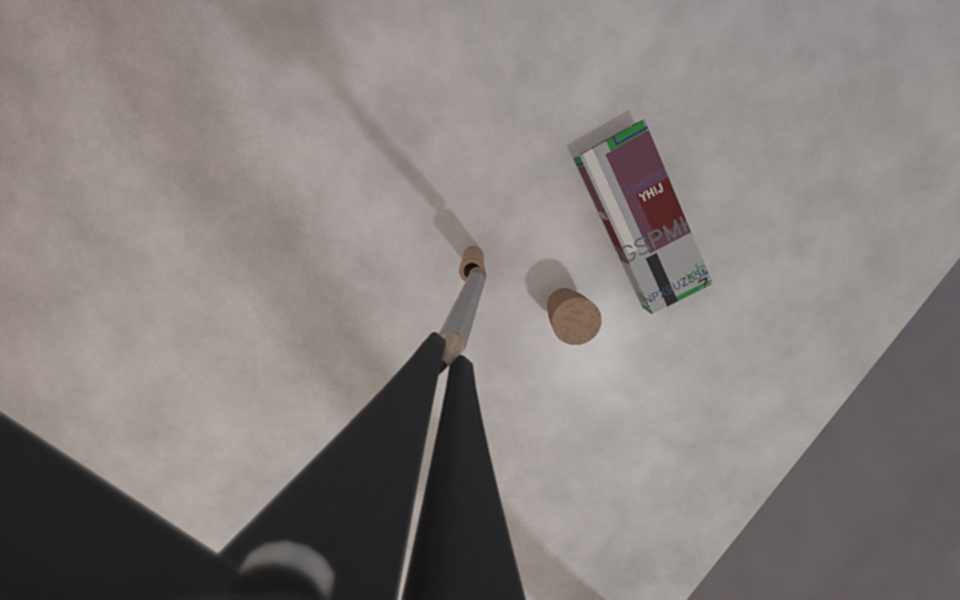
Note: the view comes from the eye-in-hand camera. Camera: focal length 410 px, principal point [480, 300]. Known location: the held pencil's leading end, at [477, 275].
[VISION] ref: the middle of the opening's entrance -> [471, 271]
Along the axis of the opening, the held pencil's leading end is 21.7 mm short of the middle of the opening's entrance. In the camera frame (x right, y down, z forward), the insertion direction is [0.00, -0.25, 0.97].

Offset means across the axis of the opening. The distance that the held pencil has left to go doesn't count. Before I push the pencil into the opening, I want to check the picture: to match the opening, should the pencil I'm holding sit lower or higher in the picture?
lower
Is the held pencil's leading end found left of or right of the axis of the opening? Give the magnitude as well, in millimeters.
3.8 mm right
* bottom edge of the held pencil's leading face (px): [477, 282]
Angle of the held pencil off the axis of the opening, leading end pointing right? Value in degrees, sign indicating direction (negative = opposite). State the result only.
4.0
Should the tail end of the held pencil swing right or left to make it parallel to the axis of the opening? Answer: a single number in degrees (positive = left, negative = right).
-4.0
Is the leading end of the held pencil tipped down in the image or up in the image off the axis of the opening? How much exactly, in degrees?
0.4° down
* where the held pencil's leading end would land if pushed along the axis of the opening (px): [478, 268]
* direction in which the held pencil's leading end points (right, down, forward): [0.07, -0.24, 0.97]
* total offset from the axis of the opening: 4.1 mm
